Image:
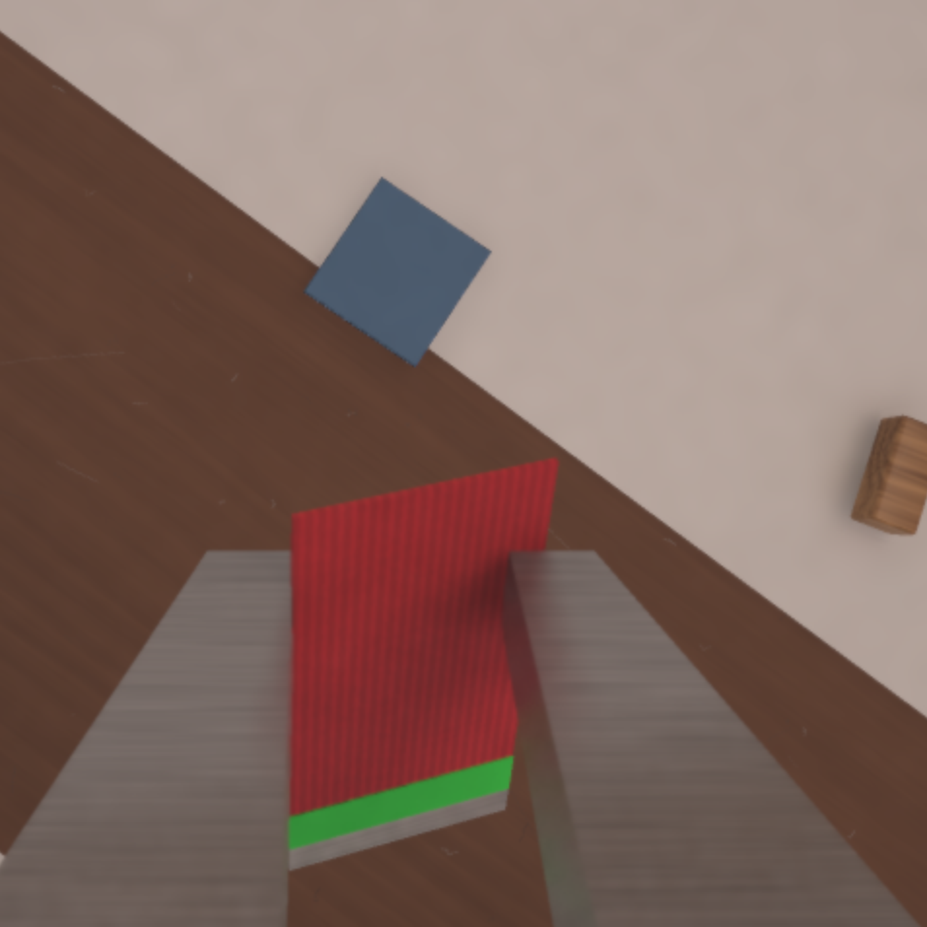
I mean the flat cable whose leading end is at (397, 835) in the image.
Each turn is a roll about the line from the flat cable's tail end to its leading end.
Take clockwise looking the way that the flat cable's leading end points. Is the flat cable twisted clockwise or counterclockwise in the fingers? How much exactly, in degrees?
counterclockwise, 19°
